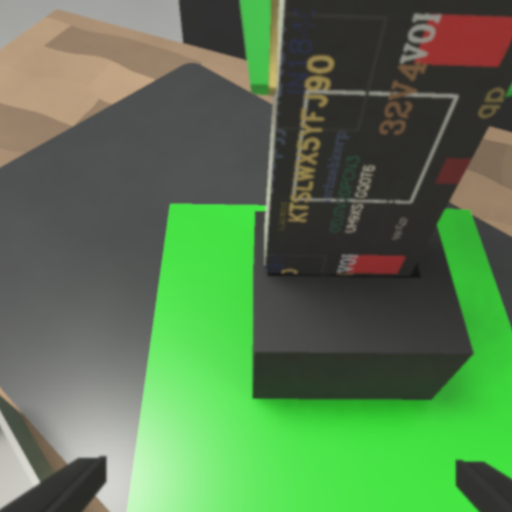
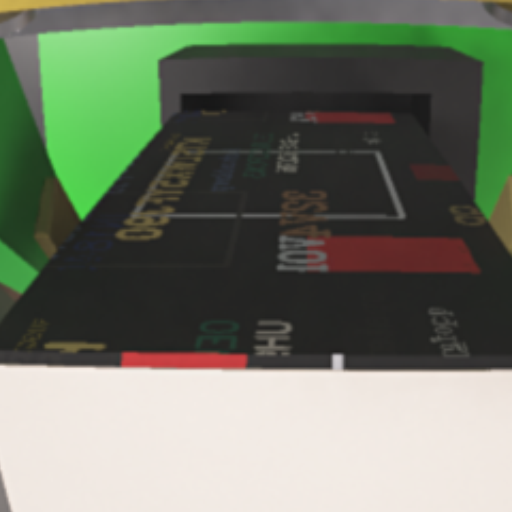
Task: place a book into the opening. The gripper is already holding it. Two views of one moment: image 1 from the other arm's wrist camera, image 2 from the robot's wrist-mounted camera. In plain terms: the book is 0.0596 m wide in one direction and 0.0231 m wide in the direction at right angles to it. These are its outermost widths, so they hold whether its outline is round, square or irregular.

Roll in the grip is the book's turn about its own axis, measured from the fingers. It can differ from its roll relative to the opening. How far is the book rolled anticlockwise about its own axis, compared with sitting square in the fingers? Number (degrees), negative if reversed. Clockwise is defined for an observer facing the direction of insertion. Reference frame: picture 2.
-1
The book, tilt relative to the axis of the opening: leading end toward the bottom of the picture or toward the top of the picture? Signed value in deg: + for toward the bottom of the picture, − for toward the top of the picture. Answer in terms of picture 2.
-1
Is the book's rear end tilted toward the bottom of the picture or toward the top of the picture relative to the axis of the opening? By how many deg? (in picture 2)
Down, 1 deg
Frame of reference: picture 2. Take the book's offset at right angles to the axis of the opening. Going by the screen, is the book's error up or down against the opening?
The error is down on the screen.
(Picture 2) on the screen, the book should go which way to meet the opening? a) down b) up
b
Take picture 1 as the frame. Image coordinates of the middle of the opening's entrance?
[341, 250]
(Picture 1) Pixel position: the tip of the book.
[334, 253]
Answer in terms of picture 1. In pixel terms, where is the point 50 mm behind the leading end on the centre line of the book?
[359, 164]
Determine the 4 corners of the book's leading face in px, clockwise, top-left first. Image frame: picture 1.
[265, 232], [399, 235], [407, 275], [265, 272]
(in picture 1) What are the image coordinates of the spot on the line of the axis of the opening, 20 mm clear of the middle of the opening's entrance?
[350, 219]
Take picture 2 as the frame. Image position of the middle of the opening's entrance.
[305, 144]
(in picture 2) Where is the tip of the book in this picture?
[292, 154]
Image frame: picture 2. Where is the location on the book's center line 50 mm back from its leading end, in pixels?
[289, 215]
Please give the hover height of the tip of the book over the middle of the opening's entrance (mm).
1.3 mm
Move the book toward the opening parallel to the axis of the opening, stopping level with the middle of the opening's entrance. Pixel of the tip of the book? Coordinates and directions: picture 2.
[292, 153]
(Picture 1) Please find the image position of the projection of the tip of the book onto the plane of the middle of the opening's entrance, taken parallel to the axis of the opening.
[334, 255]
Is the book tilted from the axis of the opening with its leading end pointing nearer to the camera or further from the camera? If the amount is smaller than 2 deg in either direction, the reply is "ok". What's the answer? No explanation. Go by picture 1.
ok
